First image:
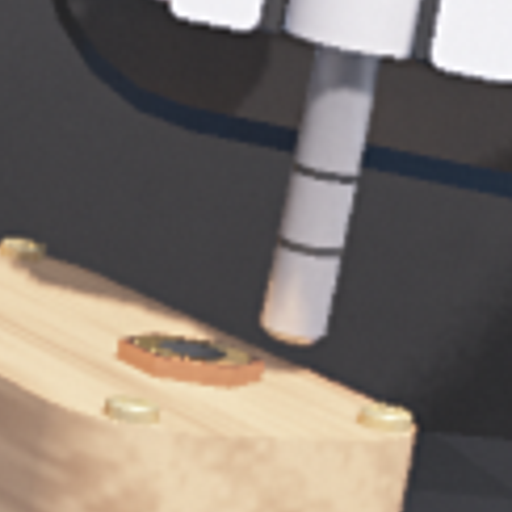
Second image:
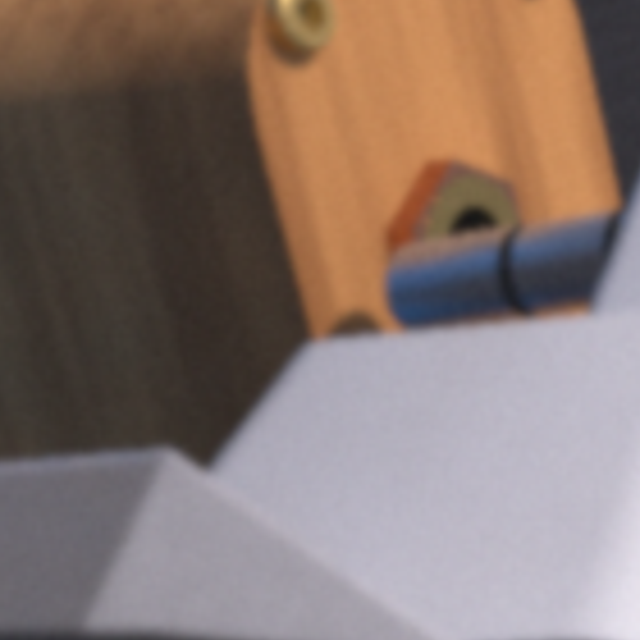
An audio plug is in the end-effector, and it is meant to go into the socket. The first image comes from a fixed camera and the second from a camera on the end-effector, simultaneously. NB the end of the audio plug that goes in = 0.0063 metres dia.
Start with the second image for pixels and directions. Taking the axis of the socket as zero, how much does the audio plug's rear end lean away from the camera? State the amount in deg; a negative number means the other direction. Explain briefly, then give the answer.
If it were straight, the audio plug would be seen about 54° from end-on
It's seen about 53° from end-on
Its rear end leans 54 - 53 = 1° nearer to the camera, so its tip points further from the camera
Final answer: -1

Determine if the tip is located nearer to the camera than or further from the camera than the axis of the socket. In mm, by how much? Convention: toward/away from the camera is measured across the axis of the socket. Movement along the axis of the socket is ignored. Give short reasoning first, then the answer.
The second image: tip at [405, 292], socket at [476, 252]
The first image: tip at [291, 336], socket at [192, 349]
Let g be the gap along the axis, d the offset away from the second image's camera, and s the offset downward in the second image
s ≈ 2.3 mm
In the second image it looks -4.5 mm out along the axis: 0.83 g + 0.56 d - 0.01 s = -4.5
In the first image it looks 9.5 mm across the axis (right is positive): -0.95 d - 0.31 s = 9.5
Solving: g = 1.9 mm, d = -10.8 mm
Final answer: 10.8 mm nearer

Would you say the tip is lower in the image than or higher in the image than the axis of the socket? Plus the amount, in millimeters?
2.3 mm lower

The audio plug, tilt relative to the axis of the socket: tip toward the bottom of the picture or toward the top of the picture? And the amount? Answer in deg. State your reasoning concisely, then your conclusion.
Tip at [405, 292]
10 mm back along its center line: [540, 269]
If it were straight, that would be at [542, 278]
The difference has a component of 9.2 px toward the top of the picture
At about 14.92 px/mm, that's 9.2 / 14.92 = 0.6 mm
Its rear end leans asin(0.6 / 10) = 3° that way, so its tip points toward the bottom of the picture
Final answer: 3 degrees down

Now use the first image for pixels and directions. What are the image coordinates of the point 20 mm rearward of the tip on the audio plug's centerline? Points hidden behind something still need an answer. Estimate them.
[331, 140]

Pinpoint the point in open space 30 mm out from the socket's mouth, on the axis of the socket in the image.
[242, 44]

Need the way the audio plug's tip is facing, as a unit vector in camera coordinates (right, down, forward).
[-0.19, 0.94, 0.28]

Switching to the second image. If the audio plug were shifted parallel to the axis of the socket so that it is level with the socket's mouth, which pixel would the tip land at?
[379, 294]

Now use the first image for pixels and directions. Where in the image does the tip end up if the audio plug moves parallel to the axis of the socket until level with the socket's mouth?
[288, 355]
